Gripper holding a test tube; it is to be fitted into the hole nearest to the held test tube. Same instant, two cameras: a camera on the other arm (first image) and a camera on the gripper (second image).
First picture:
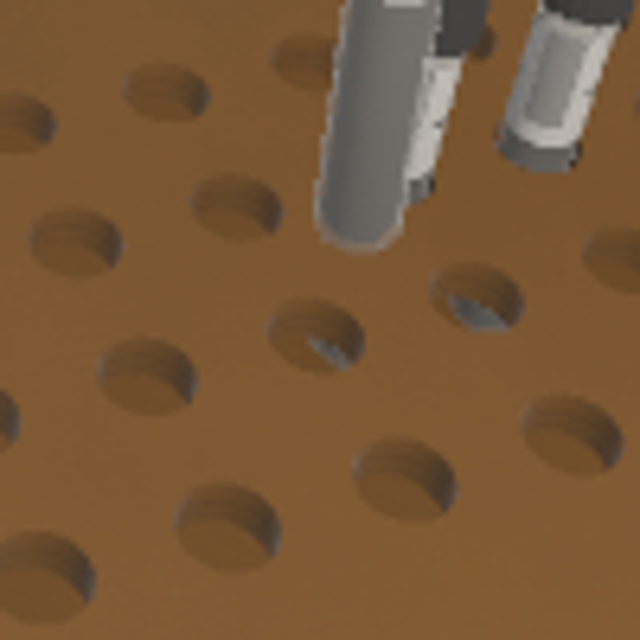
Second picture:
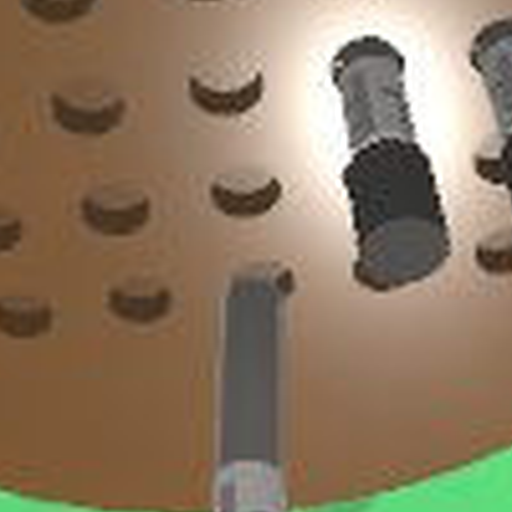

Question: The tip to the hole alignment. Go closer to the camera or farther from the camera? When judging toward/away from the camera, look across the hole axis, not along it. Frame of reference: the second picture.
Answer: closer
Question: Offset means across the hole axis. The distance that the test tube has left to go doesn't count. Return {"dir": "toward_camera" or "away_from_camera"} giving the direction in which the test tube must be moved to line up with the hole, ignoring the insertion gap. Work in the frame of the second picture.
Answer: {"dir": "toward_camera"}
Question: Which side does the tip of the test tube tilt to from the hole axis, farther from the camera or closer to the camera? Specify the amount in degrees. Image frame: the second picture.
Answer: 1 deg farther
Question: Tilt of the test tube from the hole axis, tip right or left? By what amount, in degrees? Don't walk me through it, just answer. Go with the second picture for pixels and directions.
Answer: 4 deg right
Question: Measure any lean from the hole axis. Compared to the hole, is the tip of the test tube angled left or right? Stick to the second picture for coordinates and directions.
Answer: Right.
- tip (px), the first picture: x=356, y=224
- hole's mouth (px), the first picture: x=316, y=335
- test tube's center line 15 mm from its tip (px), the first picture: x=374, y=116
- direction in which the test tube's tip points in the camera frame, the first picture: [-0.02, 0.78, 0.63]
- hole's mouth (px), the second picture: x=245, y=191
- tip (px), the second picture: x=253, y=292
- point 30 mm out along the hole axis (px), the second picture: x=257, y=338
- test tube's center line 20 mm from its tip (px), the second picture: x=250, y=400
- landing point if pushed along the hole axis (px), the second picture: x=245, y=202
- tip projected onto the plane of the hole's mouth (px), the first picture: x=323, y=350
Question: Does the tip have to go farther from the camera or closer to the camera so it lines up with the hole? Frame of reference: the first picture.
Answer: farther
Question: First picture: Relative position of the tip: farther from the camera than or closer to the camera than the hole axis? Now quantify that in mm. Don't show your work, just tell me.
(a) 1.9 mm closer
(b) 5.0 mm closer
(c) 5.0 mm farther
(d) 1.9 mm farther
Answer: a
